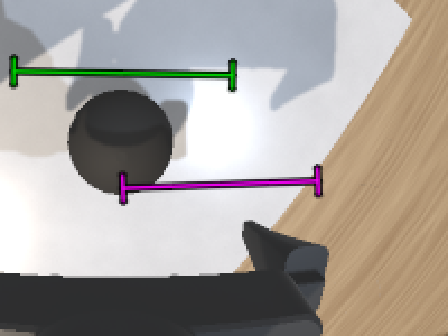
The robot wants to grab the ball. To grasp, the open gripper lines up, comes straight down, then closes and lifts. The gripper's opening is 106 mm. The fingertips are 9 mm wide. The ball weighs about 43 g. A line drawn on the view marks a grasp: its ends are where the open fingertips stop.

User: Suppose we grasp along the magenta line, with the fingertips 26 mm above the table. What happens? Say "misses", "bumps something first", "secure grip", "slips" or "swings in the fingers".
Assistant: bumps something first
